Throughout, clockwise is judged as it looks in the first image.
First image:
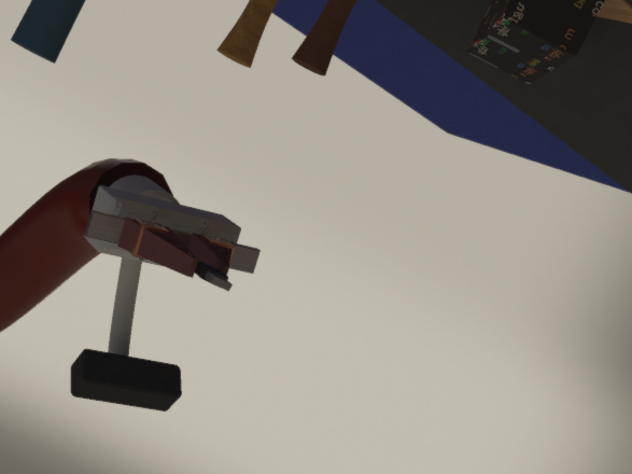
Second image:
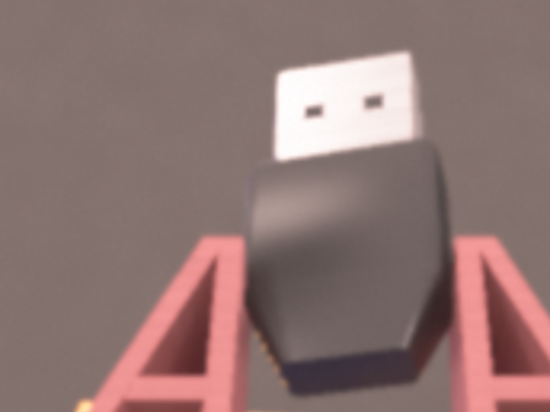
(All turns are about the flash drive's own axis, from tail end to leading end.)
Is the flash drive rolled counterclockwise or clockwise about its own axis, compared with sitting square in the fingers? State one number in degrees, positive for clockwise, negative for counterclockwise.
12.7
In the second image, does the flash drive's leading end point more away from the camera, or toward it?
Away
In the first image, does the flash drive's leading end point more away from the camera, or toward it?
Toward
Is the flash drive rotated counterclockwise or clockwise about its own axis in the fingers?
Clockwise
